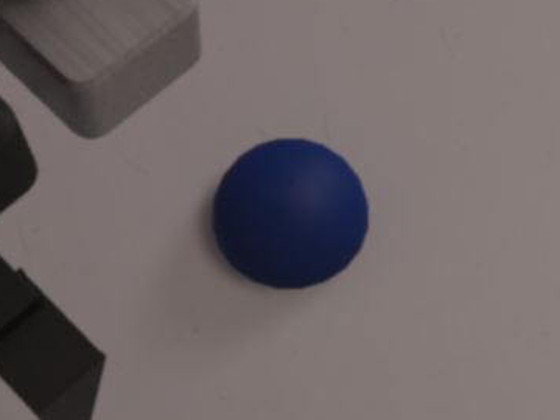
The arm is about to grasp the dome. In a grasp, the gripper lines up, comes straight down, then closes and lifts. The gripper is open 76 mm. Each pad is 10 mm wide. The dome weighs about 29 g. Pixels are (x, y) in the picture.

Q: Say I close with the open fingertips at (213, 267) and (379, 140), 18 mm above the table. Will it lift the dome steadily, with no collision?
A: No
